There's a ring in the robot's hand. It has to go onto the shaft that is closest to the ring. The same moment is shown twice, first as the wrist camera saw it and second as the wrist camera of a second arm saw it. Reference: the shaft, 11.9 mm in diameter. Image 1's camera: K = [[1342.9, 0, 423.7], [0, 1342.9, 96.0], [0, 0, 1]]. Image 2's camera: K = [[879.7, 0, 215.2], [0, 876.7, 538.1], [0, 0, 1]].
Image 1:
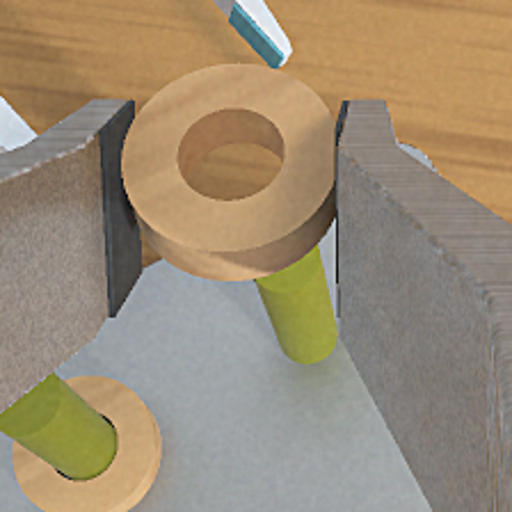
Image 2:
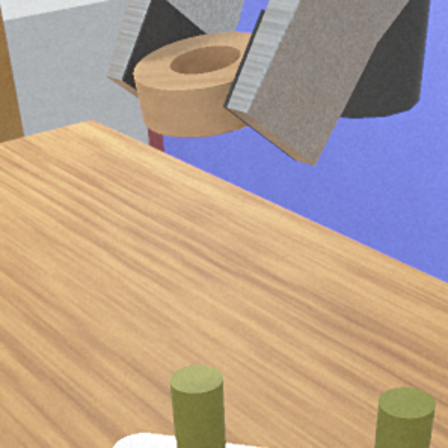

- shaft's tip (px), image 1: (284, 257)
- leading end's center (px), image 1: (238, 186)
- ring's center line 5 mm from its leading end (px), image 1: (234, 167)
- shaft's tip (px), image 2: (196, 378)
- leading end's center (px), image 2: (212, 106)
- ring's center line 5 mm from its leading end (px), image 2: (208, 78)
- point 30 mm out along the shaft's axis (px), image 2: (187, 250)
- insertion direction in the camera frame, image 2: [0.05, 0.74, 0.67]
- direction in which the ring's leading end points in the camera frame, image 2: [0.15, 0.67, 0.73]
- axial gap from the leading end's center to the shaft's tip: 55 mm
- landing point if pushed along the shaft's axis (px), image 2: (224, 364)
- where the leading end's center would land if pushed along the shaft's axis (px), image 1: (280, 307)
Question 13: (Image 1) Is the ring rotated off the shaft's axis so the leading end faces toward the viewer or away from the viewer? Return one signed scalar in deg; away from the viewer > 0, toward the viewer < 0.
-7
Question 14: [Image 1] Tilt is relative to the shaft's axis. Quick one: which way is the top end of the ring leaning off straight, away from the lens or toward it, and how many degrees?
Away from the lens, 7°
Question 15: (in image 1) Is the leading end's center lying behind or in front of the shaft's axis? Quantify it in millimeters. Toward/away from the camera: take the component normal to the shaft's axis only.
8 mm in front
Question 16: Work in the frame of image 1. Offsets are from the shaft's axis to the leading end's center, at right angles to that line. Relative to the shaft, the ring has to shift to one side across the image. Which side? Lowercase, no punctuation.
right
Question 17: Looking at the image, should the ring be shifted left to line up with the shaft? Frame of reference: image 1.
No
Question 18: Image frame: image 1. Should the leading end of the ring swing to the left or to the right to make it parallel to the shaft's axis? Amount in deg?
3 deg right
